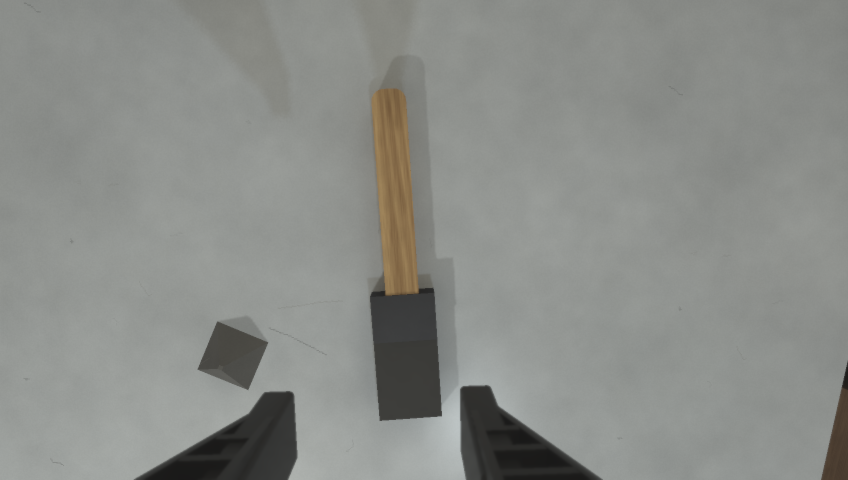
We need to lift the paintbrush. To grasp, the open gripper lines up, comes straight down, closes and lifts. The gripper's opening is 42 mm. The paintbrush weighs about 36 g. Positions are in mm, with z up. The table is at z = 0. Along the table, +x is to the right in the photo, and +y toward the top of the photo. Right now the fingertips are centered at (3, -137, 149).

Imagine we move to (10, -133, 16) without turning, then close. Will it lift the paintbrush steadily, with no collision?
No

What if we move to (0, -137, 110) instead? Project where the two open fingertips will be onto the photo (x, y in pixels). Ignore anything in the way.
(316, 367) and (440, 364)

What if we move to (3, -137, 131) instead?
(311, 394) and (453, 390)

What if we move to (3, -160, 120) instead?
(320, 447) and (450, 443)

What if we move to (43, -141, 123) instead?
(444, 393) and (576, 389)

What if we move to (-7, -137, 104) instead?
(298, 360) and (418, 357)

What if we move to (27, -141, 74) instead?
(397, 342) and (498, 339)

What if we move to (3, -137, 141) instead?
(303, 408) and (457, 403)

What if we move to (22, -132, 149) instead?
(369, 405) and (533, 400)
